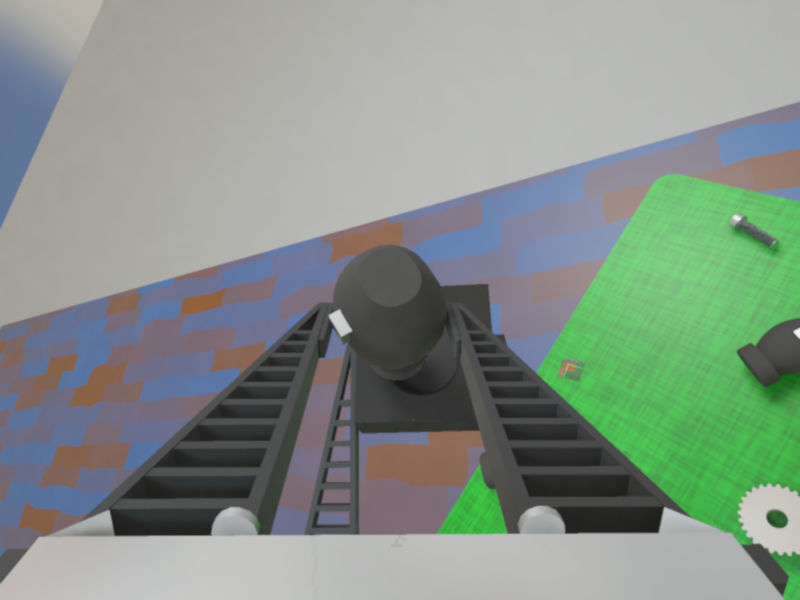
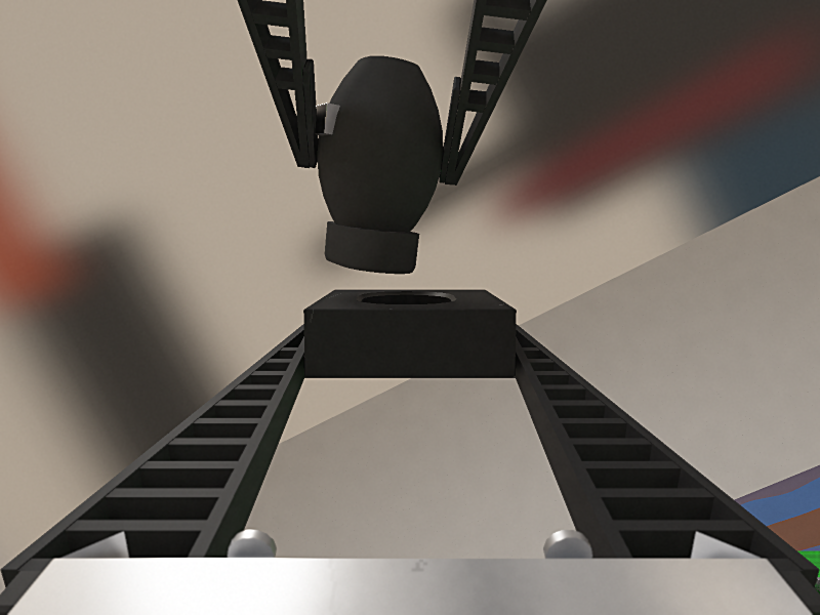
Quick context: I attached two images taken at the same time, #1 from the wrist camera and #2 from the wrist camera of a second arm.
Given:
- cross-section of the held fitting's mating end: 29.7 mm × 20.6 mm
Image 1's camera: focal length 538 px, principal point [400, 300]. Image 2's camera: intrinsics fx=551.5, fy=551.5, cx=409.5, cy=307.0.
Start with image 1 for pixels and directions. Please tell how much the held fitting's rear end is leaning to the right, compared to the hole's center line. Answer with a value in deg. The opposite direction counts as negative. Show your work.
Leading end at [389, 340]
50 mm back along its center line: [389, 279]
If it were straight, that would be at [367, 268]
The difference has a component of 19.1 px to the right
At about 3.92 px/mm, that's 19.1 / 3.92 = 4.9 mm
Its rear end leans asin(4.9 / 50) = 6° that way, so its leading end points to the left
Final answer: 6
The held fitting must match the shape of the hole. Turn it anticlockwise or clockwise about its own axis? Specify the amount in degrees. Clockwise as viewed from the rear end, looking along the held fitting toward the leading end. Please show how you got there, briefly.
Across its leading end, its midline runs from [364, 354] to [414, 326]
Matched to the hole, that would run from [360, 340] to [418, 340]
So it's rolled about 31° anticlockwise
Final answer: 31 degrees clockwise
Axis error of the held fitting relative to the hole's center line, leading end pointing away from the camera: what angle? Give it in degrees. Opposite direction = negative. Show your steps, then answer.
Leading end at [389, 340]
50 mm back along its center line: [389, 279]
If it were straight, that would be at [367, 268]
The difference has a component of 14.9 px nearer to the camera
At about 3.41 px/mm, that's 14.9 / 3.41 = 4.4 mm
Its rear end leans asin(4.4 / 50) = 5° that way, so its leading end points further from the camera
Final answer: 5
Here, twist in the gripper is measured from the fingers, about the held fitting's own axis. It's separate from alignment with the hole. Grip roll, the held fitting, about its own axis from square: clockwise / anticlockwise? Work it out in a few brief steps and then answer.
Across its leading end, its midline runs from [364, 354] to [414, 326]
Square in the fingers, that would run from [360, 340] to [418, 340]
So it's rolled about 31° anticlockwise
Final answer: anticlockwise
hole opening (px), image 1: [421, 346]
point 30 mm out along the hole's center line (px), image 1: [415, 310]
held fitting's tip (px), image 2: [368, 265]
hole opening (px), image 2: [406, 297]
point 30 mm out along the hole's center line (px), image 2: [406, 186]
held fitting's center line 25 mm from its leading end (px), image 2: [378, 171]
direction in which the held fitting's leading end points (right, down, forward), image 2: [-0.11, 0.98, 0.18]
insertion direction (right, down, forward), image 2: [0.00, 0.99, 0.12]
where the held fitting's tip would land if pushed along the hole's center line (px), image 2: [368, 297]
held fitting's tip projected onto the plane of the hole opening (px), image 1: [392, 349]
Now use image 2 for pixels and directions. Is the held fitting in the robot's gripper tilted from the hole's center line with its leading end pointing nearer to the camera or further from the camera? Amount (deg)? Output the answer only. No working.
4 degrees further
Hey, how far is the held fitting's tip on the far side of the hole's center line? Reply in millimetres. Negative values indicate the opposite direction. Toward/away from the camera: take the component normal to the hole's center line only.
-0.4
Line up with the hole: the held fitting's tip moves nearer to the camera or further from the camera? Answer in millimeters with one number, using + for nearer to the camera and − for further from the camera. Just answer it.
-0.4
